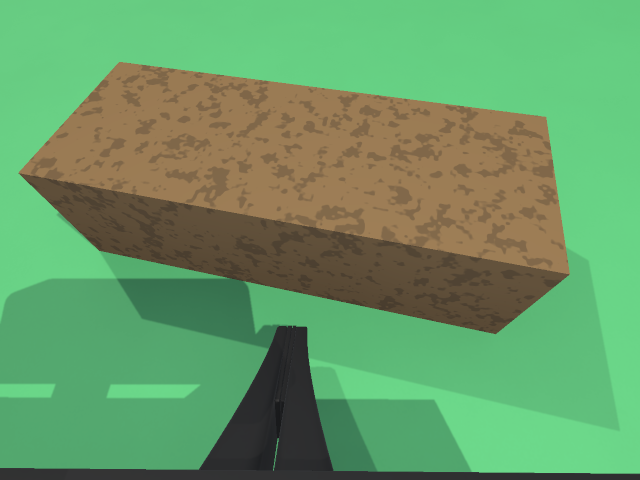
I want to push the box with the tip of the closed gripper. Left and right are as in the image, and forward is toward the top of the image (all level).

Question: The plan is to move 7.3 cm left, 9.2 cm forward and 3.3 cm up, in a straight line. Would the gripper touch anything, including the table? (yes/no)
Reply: yes

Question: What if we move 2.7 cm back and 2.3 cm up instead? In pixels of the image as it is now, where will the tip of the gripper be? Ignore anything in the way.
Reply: (278, 439)

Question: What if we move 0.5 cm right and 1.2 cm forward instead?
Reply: (310, 302)
